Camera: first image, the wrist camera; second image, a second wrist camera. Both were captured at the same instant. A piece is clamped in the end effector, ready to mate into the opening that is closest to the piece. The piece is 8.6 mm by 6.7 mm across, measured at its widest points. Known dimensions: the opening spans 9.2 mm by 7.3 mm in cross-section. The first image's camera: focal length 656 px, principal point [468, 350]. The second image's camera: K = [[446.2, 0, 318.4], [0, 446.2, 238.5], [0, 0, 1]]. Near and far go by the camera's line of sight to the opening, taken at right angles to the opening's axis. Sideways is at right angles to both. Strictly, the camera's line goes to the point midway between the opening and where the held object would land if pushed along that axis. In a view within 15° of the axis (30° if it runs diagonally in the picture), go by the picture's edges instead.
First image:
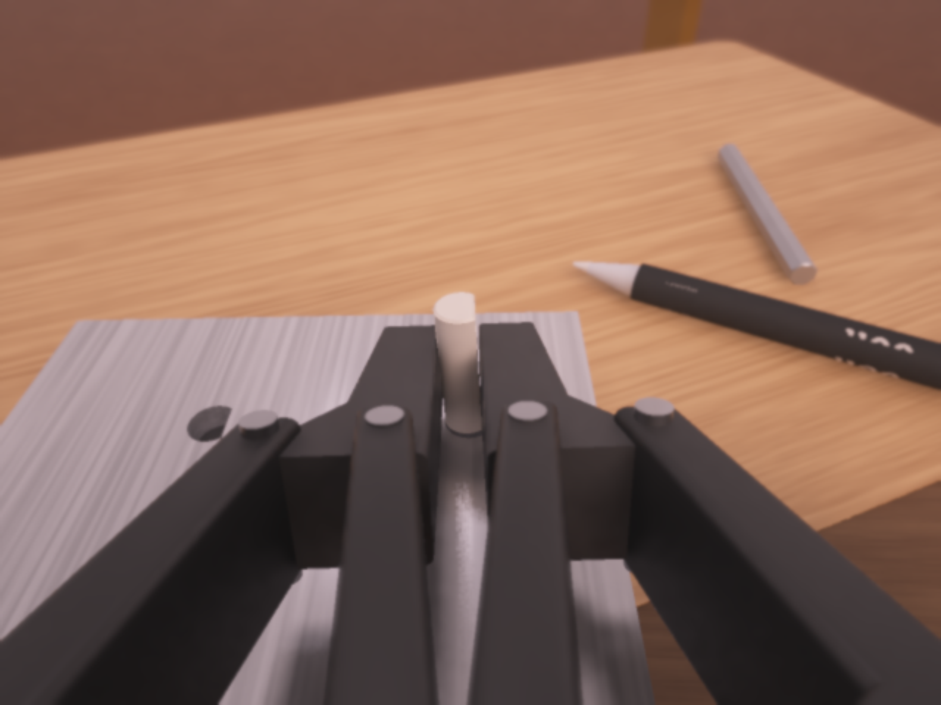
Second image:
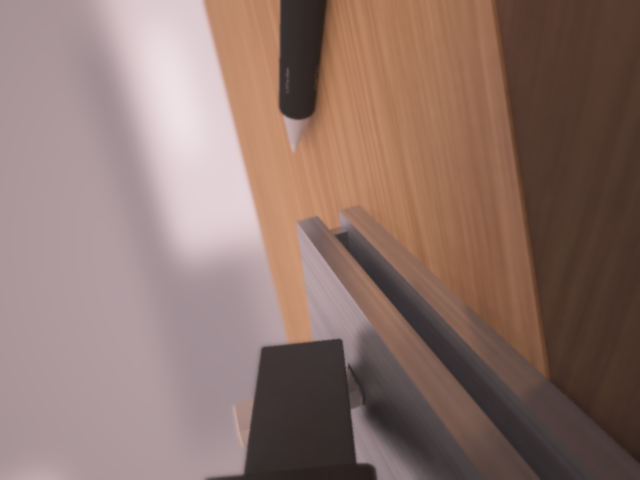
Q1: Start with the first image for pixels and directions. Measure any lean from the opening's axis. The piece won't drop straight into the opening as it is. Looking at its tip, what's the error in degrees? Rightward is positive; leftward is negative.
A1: +2°

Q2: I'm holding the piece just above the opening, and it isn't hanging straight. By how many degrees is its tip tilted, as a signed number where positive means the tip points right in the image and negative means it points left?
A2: 2°

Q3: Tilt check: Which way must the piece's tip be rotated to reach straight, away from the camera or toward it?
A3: The tip must be rotated 3° away from the camera.

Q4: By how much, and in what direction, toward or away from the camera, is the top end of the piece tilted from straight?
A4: 3° away from the camera

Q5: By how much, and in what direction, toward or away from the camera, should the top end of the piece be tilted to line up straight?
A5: 3° toward the camera
